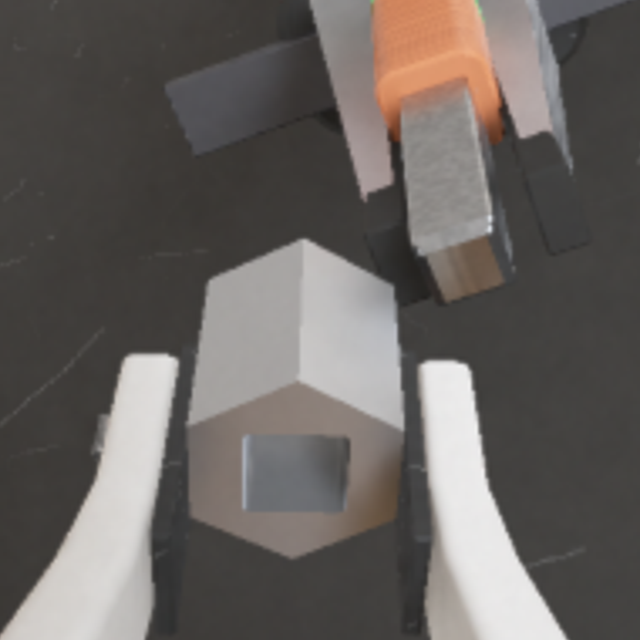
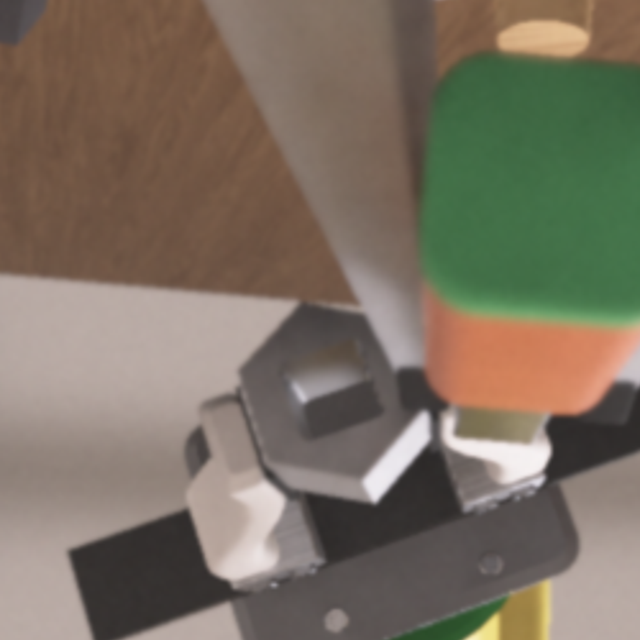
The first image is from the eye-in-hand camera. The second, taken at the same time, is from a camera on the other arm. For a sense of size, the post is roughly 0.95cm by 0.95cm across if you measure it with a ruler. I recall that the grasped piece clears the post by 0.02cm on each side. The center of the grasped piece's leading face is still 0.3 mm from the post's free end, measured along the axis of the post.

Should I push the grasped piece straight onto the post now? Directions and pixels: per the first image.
Not yet. Turn the grasped piece 24 degrees counterclockwise, as seen from its rear end. Move the grasped piece 18 mm right and 6 mm towards the camera. Then push it straight on.
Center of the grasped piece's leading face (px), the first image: [300, 324]
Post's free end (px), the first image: [465, 269]
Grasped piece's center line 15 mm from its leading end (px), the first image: [297, 414]
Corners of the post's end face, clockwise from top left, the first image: [418, 251], [489, 229], [511, 285], [442, 307]
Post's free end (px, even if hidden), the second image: [495, 403]
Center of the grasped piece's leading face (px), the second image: [331, 389]
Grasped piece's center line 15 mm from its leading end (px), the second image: [342, 413]
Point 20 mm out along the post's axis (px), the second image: [487, 432]
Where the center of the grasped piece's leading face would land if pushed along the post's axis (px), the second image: [330, 389]
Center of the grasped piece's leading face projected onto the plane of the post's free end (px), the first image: [300, 322]
